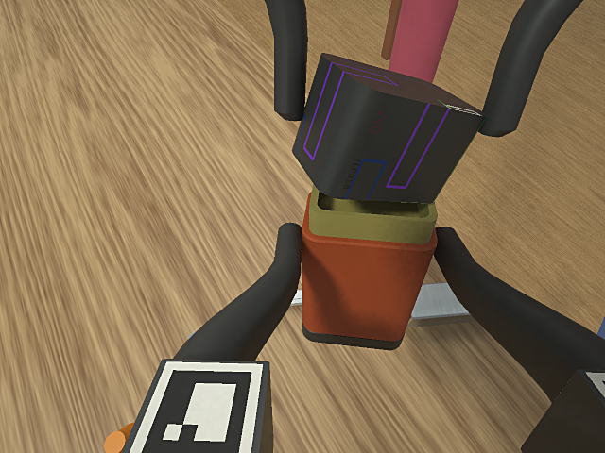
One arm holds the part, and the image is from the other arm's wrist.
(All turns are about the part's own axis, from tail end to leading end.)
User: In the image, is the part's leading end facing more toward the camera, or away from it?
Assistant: away
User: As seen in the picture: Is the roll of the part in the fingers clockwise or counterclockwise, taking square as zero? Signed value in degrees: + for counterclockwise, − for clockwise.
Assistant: 29
